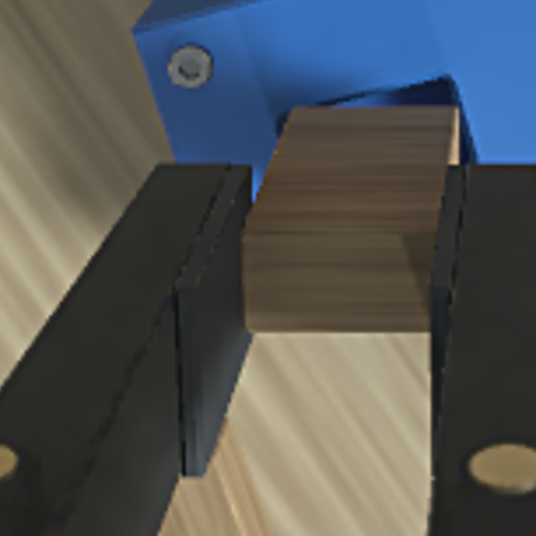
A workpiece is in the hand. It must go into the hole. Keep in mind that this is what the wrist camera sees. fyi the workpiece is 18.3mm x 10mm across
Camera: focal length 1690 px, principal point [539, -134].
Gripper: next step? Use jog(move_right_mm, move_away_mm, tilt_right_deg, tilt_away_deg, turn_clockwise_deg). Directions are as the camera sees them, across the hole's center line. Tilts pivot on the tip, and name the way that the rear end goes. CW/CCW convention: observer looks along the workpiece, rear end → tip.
jog(-0.1, -0.1, 0, 0, -15)
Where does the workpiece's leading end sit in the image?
[376, 149]
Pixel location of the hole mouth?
[376, 144]
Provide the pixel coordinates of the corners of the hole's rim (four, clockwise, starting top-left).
[280, 121], [445, 78], [472, 166], [308, 208]
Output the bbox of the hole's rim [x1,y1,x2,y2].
[280, 78, 472, 208]
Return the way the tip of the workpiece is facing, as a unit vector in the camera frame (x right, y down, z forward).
[0.00, -0.20, 0.98]
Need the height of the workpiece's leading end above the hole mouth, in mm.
1.2 mm
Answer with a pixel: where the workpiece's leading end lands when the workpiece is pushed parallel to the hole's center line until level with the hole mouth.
[377, 145]
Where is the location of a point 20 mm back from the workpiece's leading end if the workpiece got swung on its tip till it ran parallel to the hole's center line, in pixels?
[356, 223]
